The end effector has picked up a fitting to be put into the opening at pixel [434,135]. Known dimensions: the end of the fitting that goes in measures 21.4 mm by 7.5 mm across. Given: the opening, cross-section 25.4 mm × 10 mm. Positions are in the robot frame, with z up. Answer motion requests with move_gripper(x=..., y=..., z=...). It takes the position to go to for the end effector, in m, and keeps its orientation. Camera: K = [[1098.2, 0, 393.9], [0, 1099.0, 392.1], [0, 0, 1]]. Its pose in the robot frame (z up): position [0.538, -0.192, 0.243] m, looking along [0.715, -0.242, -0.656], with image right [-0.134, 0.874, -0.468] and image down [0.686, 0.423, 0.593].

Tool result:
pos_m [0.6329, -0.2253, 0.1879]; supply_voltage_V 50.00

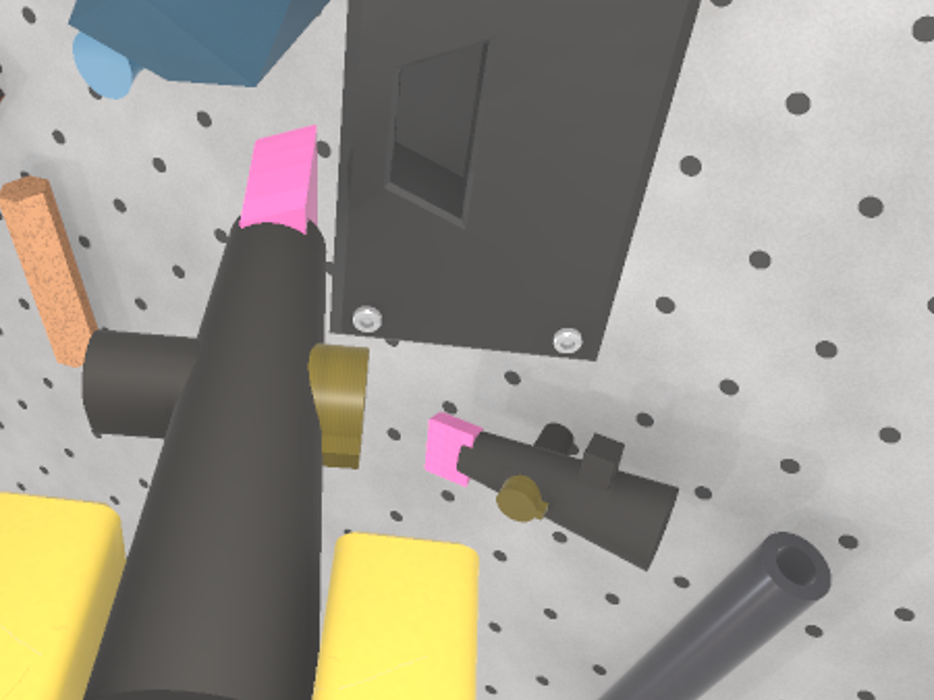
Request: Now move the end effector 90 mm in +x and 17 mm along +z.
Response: move_gripper(x=0.7229, y=-0.2253, z=0.2049)
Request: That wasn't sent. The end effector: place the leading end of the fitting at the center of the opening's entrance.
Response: move_gripper(x=0.6254, y=-0.2111, z=0.1772)
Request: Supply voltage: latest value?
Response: 50.00 V
